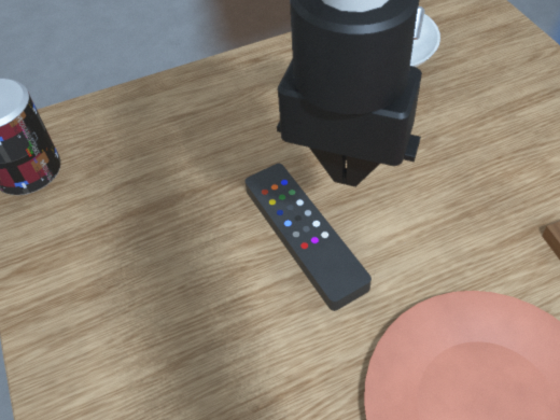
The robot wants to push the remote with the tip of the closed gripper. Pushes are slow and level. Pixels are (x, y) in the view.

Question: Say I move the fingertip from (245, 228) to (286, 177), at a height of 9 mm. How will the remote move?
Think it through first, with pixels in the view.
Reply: In the view, it goes mostly up.
The center of mass is at (304, 231).
The push's line passes left of the center of mass.
Pushing up, left of the center of mass, turns it clockwise.
Answer: It slides, and turns clockwise by about 30° (seen from above).
